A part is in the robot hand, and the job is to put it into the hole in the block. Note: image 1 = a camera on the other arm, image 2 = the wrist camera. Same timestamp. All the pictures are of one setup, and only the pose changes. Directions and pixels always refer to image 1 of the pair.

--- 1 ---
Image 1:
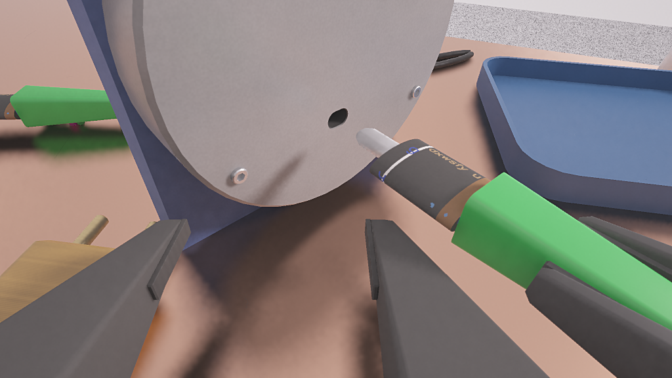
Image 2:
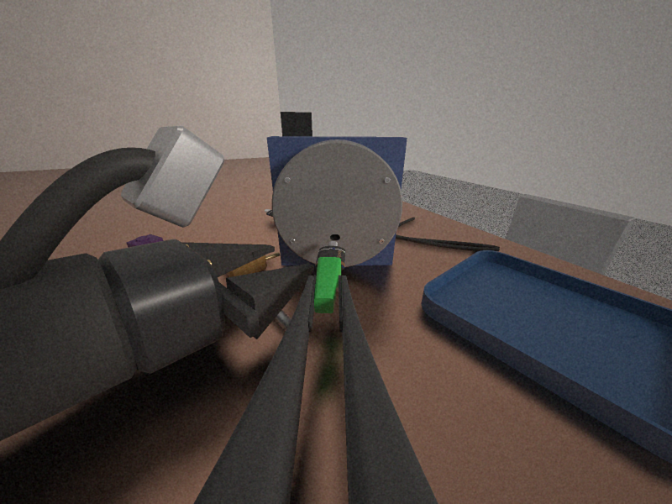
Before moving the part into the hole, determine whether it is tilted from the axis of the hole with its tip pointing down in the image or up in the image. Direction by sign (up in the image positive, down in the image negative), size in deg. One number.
+2

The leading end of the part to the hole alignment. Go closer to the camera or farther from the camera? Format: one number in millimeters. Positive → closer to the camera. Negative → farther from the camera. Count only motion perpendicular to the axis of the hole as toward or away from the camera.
-2

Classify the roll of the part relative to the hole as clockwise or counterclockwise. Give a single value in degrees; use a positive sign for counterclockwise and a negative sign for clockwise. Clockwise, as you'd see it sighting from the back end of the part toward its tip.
0
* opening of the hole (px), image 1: (338, 118)
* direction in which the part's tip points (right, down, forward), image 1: [-0.63, -0.52, 0.57]

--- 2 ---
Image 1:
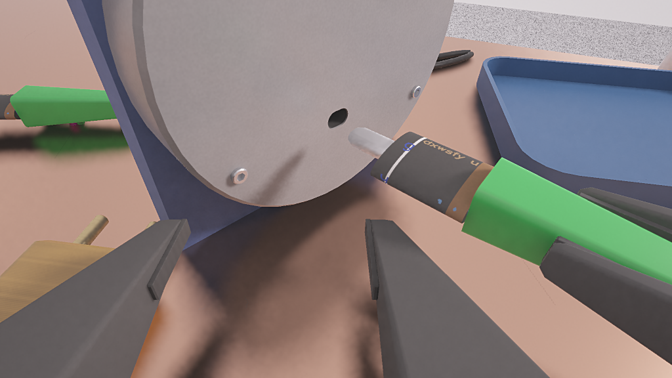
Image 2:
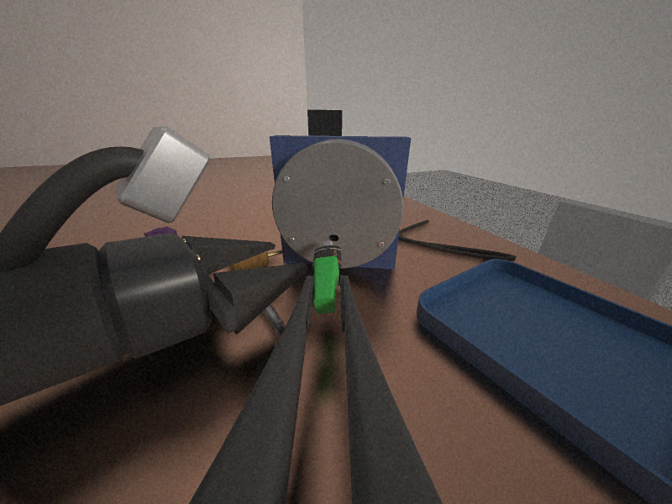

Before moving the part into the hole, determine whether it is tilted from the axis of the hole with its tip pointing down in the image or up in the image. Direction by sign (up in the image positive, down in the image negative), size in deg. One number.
-4

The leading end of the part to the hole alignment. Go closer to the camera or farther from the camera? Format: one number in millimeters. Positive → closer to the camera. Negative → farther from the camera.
-3

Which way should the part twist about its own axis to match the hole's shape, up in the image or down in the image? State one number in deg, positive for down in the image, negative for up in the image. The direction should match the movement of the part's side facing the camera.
-7
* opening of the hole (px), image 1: (338, 118)
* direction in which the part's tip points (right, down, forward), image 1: [-0.76, -0.44, 0.48]
